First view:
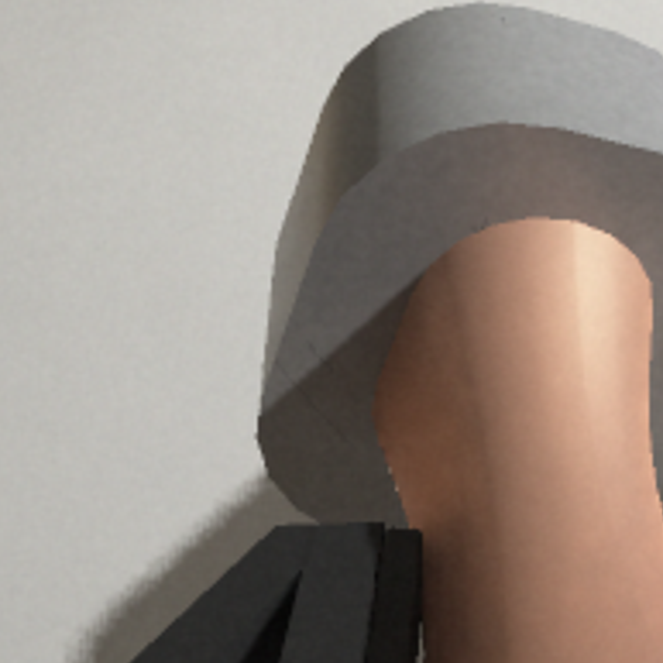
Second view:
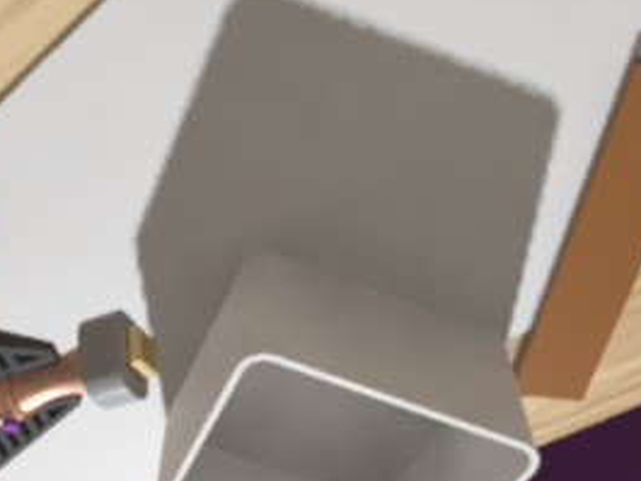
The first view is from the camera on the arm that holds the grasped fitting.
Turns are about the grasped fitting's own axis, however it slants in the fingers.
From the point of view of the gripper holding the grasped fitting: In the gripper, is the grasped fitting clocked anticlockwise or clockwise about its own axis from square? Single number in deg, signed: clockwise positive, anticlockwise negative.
19
